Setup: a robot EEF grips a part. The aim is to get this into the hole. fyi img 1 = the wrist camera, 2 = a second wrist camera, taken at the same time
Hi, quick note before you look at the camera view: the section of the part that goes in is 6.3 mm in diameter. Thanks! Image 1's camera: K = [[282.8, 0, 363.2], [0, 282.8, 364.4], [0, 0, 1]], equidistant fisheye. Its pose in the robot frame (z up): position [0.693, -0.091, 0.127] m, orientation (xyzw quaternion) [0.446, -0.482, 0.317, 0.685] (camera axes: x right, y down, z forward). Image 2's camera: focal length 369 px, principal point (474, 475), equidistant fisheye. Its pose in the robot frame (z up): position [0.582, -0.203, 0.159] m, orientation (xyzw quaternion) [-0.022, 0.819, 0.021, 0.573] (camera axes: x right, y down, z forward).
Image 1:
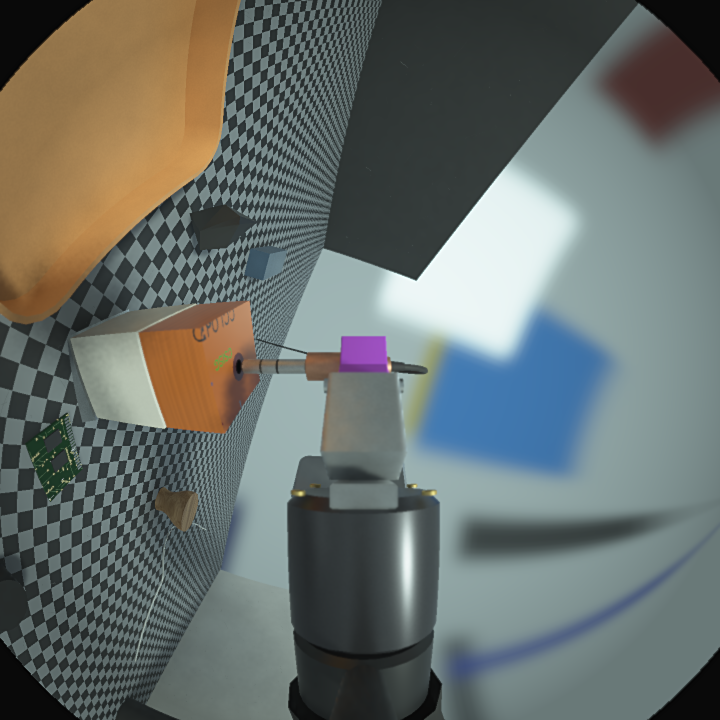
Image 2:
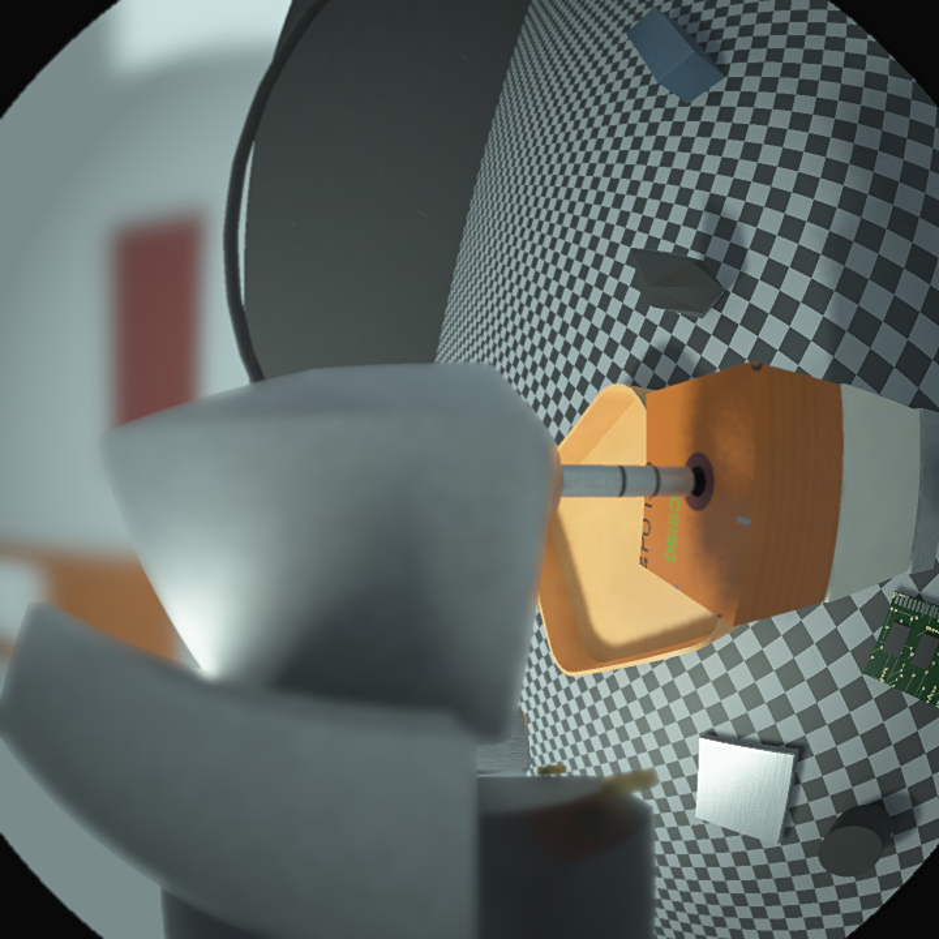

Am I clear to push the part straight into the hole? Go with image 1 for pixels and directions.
Yes. It's lined up and straight, so guide it straight in.
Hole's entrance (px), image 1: (238, 366)
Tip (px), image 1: (243, 366)
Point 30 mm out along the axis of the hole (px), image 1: (303, 366)
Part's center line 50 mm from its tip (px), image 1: (355, 366)
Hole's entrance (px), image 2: (697, 481)
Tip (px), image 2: (688, 481)
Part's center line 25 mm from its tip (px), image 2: (579, 480)
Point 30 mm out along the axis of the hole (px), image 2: (565, 480)
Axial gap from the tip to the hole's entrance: 2.2 mm
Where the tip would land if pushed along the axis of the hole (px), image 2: (697, 481)
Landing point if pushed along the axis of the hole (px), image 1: (238, 366)
